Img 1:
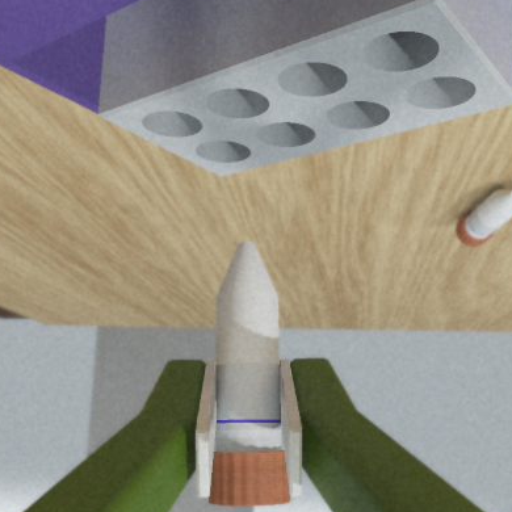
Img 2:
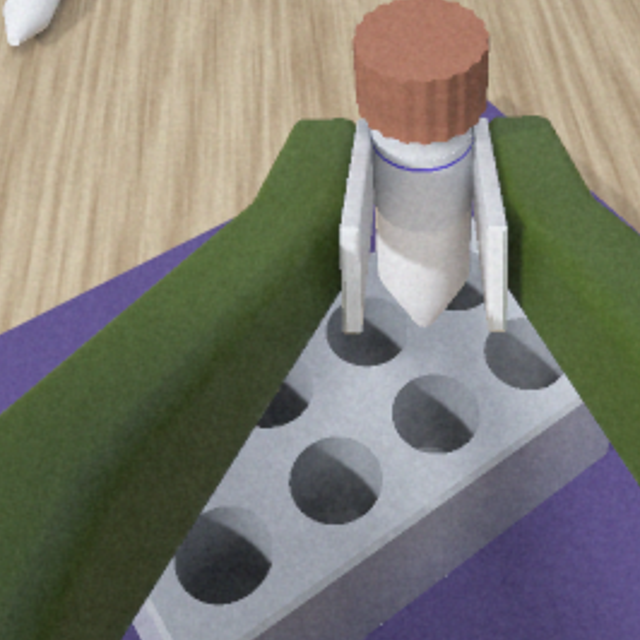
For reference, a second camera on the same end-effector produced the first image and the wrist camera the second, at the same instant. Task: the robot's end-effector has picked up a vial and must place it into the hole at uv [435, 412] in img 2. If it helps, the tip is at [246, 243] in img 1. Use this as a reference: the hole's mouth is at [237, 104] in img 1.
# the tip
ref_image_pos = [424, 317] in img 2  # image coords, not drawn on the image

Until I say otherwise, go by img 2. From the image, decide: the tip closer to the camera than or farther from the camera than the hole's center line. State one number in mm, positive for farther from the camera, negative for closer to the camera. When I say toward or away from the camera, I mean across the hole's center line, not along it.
-7.2
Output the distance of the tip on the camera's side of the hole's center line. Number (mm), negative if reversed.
+7.2
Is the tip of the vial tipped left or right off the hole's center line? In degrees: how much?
3 degrees right
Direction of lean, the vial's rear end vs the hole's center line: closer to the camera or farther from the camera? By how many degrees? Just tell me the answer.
0 degrees
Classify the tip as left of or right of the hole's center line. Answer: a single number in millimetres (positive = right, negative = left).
-2.9
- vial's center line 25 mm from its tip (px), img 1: [247, 358]
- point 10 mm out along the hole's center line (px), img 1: [235, 143]
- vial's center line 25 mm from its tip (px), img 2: [423, 202]
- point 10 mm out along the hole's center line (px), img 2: [438, 379]
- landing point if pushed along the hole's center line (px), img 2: [416, 449]
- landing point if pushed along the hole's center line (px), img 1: [251, 90]
